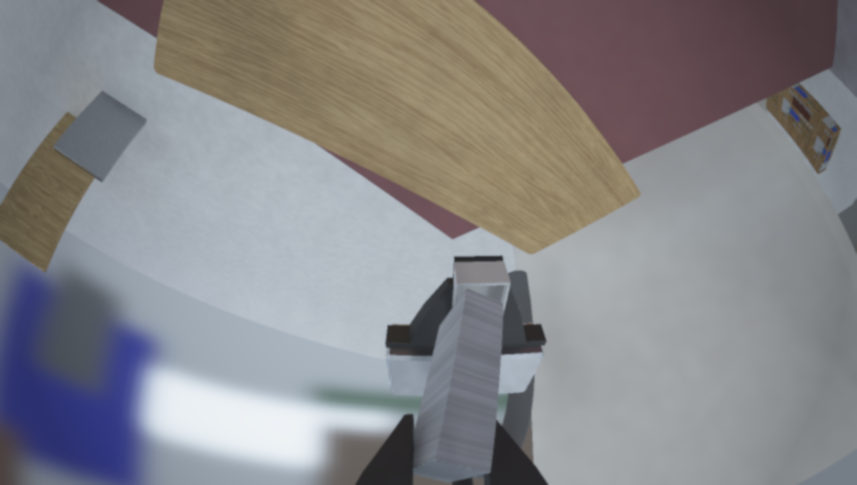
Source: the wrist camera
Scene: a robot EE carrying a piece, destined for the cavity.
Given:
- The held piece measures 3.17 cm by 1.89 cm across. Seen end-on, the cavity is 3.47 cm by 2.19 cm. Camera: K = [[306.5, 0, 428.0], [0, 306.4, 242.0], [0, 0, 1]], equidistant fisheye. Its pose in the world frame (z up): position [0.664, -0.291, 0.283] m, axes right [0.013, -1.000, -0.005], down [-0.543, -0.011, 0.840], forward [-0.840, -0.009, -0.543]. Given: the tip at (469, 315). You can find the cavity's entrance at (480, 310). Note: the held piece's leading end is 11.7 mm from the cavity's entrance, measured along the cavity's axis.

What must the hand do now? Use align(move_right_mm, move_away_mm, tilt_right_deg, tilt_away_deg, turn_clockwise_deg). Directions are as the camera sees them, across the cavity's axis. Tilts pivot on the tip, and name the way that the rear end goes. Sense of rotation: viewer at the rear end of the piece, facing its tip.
align(5.6, 11.4, 11, 3, -22)
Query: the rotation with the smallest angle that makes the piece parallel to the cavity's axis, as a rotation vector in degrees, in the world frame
[11, 0, -4]
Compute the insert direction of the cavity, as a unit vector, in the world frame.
[-0.36, 0.00, -0.93]
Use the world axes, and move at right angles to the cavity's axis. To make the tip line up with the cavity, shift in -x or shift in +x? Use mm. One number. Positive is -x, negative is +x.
9.2
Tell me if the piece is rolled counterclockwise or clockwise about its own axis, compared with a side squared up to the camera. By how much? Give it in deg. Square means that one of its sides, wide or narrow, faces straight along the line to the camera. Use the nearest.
clockwise, 21°
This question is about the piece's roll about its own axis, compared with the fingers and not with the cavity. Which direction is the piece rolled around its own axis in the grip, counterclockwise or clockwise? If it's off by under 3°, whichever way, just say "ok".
clockwise
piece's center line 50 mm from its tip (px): (454, 410)
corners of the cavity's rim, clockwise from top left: (461, 287), (504, 286), (495, 329), (458, 330)
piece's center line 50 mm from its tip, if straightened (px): (481, 411)
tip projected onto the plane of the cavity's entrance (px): (467, 297)
